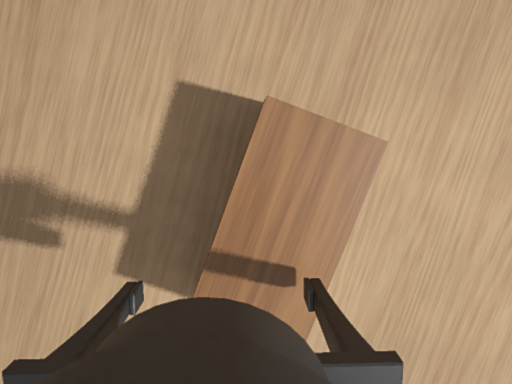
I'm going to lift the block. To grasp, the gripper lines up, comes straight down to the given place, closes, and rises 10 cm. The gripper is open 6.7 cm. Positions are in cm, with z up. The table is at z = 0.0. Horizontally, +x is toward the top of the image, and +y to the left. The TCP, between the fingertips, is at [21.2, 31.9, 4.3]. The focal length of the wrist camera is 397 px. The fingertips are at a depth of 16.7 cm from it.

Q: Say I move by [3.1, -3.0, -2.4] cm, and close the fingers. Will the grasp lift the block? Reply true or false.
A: true

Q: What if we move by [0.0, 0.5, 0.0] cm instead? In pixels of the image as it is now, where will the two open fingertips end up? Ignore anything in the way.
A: [131, 290] and [290, 287]
